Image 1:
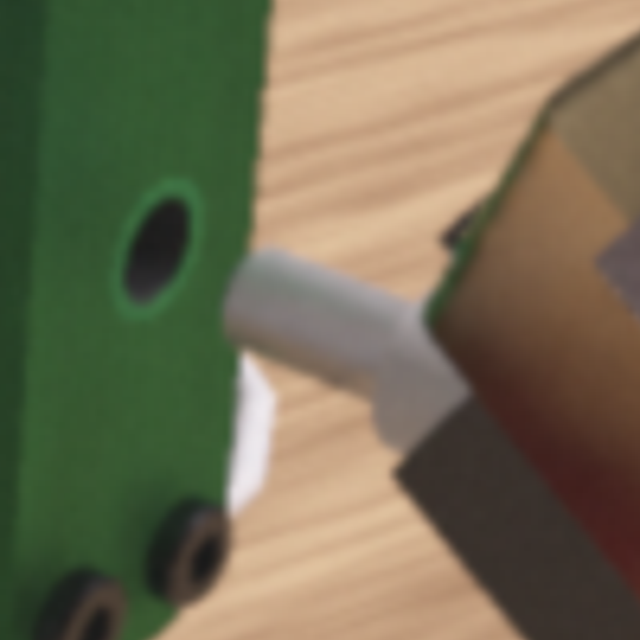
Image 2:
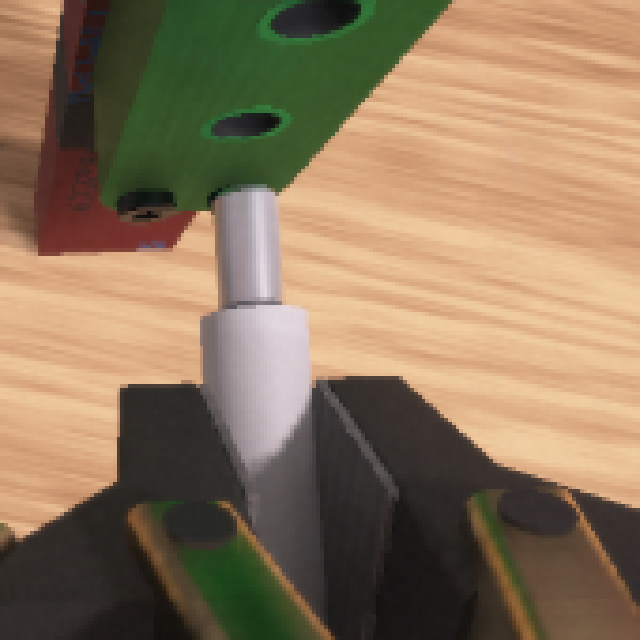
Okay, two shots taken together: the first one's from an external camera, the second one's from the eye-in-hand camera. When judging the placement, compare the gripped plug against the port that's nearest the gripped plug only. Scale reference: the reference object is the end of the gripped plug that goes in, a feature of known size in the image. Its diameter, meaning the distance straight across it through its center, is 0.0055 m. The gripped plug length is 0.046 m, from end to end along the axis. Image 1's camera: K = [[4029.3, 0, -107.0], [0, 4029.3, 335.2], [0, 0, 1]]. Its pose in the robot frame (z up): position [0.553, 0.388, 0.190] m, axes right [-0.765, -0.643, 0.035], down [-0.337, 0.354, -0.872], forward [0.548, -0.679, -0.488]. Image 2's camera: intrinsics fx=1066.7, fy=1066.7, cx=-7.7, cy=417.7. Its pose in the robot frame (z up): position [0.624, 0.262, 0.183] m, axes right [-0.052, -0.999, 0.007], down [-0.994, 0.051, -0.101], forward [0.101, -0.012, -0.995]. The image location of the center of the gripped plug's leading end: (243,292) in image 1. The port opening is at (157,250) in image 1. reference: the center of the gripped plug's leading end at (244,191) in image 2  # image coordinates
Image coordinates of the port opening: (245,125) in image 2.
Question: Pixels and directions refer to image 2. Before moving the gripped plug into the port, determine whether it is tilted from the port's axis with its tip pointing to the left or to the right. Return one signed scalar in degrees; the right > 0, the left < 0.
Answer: 1
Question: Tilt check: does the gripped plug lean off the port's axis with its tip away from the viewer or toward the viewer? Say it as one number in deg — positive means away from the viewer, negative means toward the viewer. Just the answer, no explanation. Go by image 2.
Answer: 1
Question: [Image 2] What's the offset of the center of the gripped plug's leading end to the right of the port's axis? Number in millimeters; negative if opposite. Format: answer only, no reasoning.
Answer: -0.5
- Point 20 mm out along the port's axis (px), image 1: (488,384)
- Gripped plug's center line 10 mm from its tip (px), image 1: (407,359)
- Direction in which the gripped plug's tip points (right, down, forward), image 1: [-0.76, -0.34, 0.56]
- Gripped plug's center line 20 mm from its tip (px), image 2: (258,421)
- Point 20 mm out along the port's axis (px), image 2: (263,353)
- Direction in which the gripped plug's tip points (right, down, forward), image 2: [-0.04, -0.99, 0.11]
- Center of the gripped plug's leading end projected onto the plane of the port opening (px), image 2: (239,125)
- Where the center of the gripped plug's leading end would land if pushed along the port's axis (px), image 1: (150,254)
